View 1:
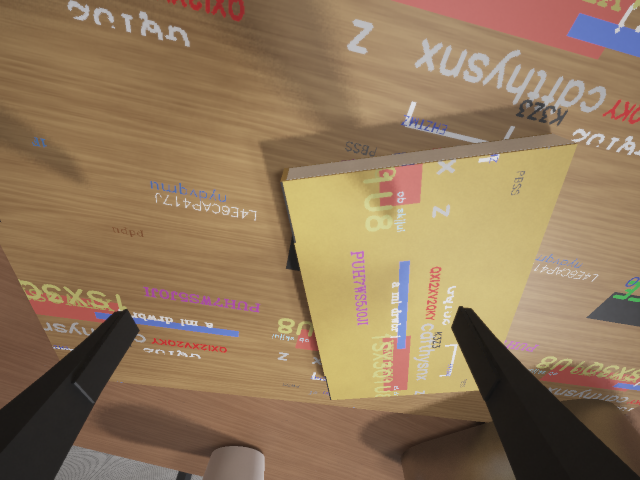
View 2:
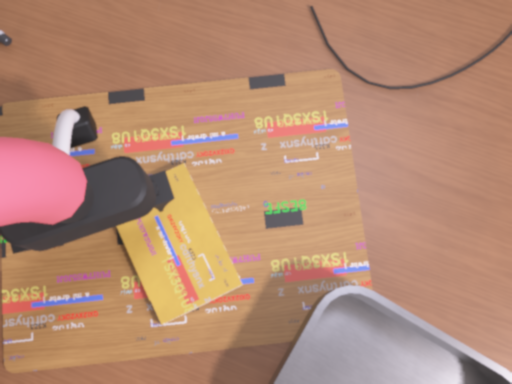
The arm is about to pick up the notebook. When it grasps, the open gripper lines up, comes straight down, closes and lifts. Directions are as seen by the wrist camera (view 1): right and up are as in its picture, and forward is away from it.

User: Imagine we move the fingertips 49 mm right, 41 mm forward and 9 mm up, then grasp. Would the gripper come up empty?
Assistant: No
